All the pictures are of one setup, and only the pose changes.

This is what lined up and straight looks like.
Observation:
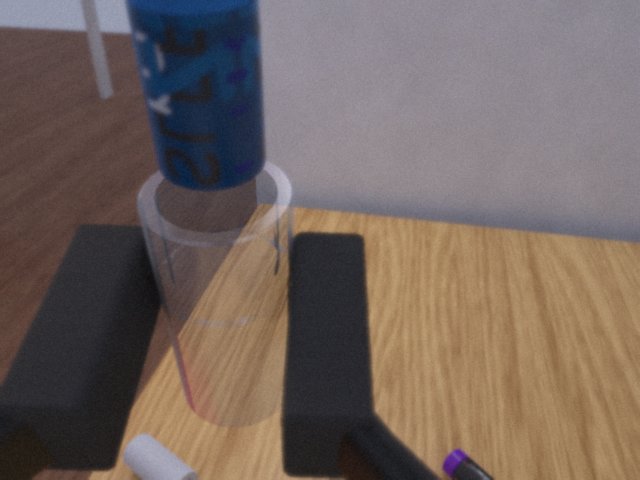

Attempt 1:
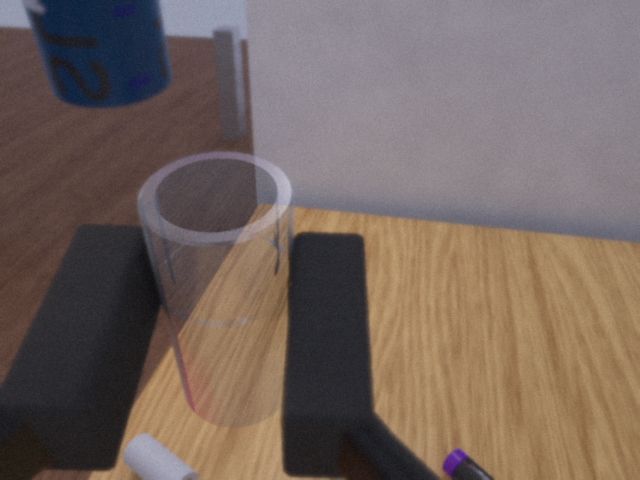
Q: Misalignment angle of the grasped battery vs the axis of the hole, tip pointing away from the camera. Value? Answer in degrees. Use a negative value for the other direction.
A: 0

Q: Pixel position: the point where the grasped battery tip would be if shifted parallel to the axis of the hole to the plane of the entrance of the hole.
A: (137,183)

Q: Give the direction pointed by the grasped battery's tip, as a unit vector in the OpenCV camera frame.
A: [-0.03, 0.74, 0.68]

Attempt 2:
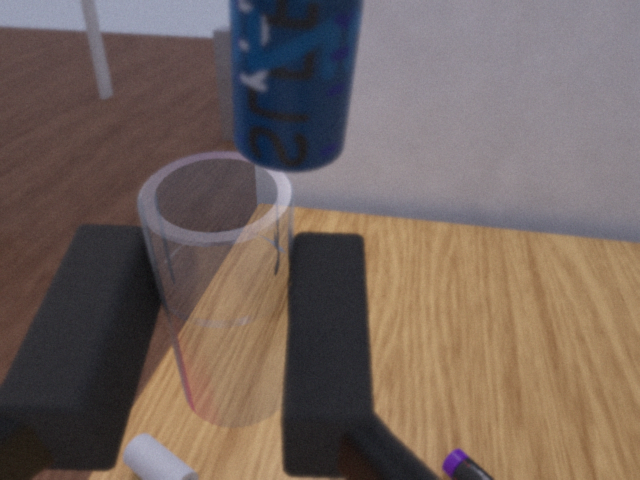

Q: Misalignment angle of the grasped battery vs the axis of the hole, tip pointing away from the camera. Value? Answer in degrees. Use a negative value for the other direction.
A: 3

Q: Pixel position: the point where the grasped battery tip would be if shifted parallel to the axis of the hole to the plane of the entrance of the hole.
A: (289,197)

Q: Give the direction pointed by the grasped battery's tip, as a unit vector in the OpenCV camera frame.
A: [-0.08, 0.70, 0.71]

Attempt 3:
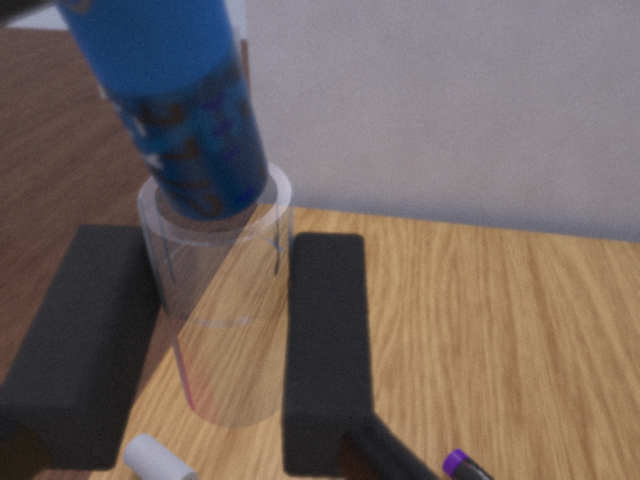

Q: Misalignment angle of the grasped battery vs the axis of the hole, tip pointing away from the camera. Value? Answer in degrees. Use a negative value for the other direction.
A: 15

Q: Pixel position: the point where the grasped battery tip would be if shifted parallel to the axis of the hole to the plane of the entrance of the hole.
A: (219,201)

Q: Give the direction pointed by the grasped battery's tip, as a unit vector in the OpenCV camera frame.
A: [0.09, 0.51, 0.86]

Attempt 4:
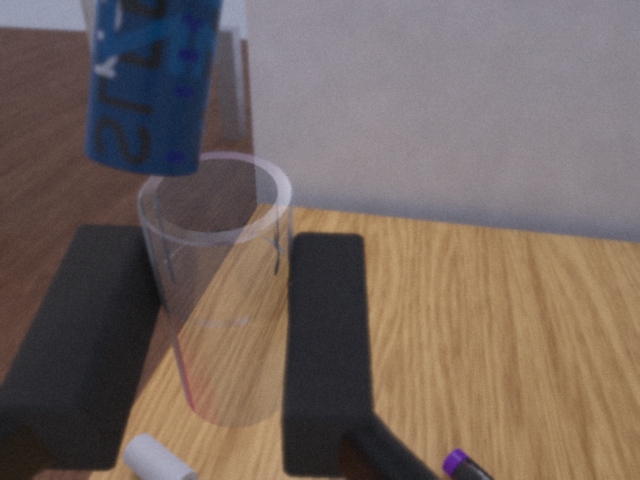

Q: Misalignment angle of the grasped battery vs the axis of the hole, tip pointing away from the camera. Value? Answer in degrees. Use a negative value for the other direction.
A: -20

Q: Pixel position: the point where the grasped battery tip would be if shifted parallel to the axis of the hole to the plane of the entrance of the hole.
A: (150,197)

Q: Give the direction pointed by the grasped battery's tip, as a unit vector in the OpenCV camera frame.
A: [-0.21, 0.92, 0.32]

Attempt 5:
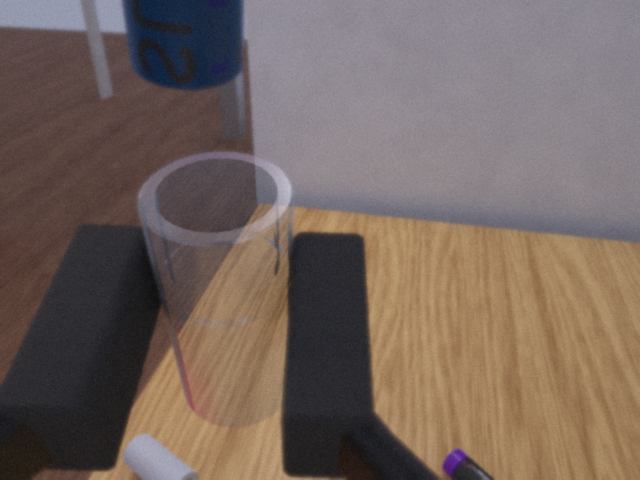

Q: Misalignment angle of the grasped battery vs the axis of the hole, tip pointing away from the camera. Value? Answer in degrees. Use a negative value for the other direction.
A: 5

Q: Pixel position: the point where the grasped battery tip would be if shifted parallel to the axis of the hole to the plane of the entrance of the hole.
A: (202,165)

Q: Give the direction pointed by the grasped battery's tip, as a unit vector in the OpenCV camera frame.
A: [-0.11, 0.69, 0.72]

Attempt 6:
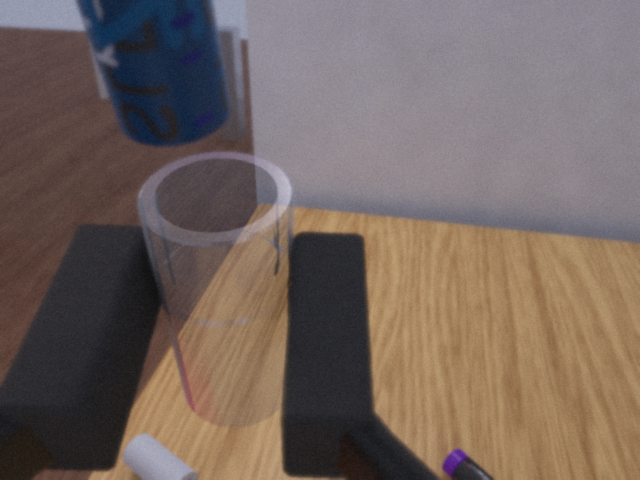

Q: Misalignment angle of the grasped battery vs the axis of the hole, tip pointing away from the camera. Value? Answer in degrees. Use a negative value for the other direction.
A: 4

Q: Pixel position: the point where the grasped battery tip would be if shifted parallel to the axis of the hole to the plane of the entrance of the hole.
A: (187,184)

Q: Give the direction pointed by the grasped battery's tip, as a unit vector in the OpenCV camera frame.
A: [0.03, 0.68, 0.73]

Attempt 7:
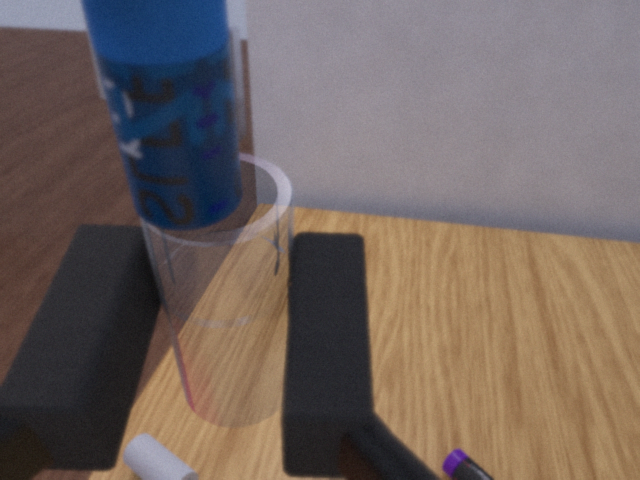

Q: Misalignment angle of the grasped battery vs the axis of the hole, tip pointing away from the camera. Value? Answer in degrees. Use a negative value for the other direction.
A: 0

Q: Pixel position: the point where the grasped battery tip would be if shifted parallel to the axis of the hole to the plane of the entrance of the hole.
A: (190,207)

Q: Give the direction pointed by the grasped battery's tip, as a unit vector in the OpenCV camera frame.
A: [-0.03, 0.73, 0.68]
